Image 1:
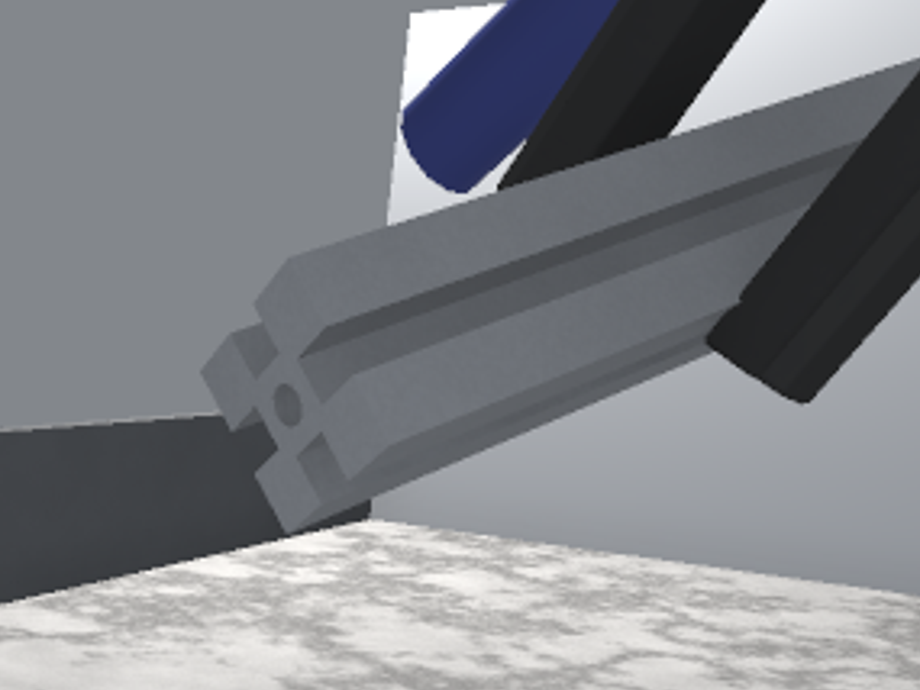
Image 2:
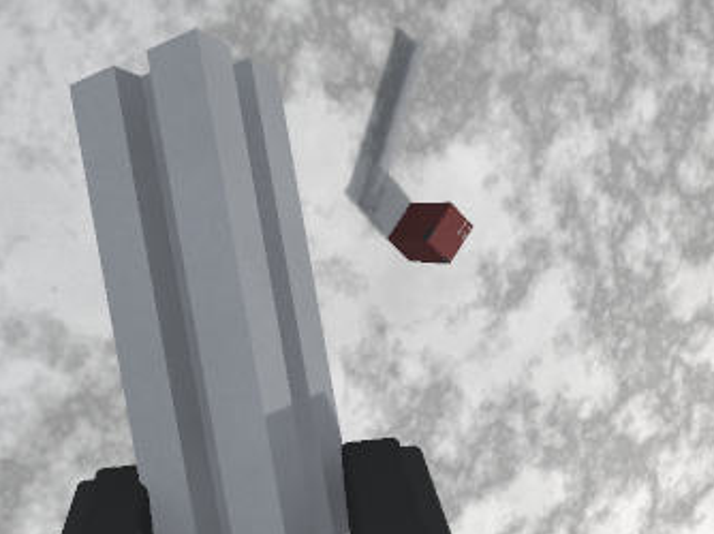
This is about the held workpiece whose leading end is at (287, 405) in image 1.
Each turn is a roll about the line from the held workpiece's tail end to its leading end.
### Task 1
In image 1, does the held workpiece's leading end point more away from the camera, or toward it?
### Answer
Toward
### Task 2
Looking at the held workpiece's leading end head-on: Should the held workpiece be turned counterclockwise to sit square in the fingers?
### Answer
Yes
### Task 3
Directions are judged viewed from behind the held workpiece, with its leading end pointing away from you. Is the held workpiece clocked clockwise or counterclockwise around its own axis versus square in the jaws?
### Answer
Counterclockwise
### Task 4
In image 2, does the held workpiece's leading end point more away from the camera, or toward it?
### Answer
Away
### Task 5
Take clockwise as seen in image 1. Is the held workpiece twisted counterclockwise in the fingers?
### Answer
No
